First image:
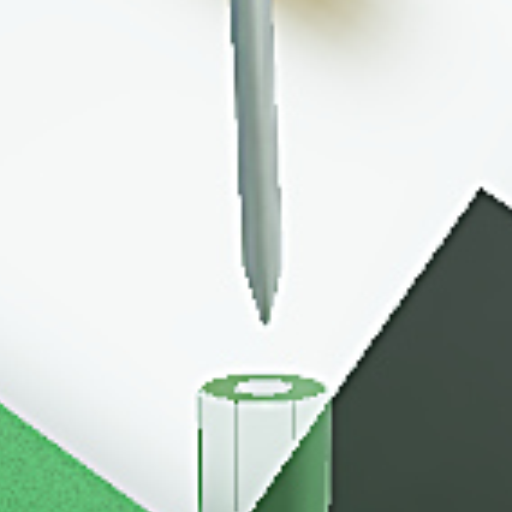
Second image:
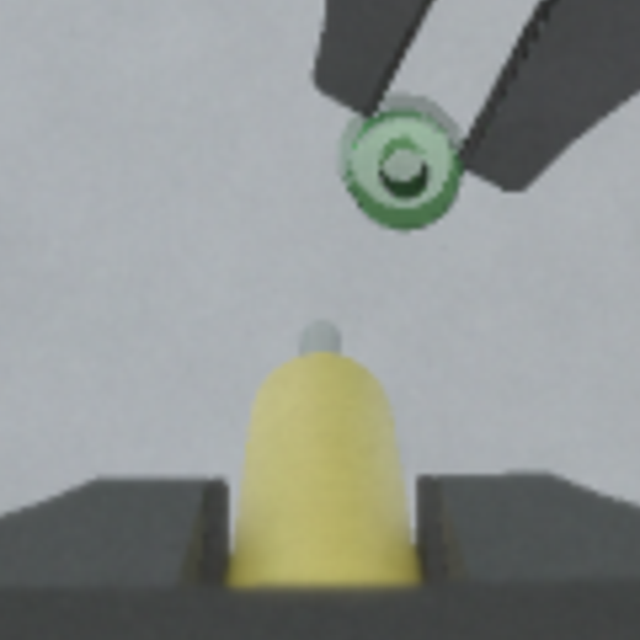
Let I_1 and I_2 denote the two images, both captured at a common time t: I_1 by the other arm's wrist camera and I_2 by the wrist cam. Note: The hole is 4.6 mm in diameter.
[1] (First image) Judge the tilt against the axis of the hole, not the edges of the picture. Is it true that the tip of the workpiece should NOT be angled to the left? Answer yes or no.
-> no
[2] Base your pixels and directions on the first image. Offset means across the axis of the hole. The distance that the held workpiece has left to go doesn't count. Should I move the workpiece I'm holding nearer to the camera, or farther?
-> I should move it nearer.
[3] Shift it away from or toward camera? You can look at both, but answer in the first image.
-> Toward
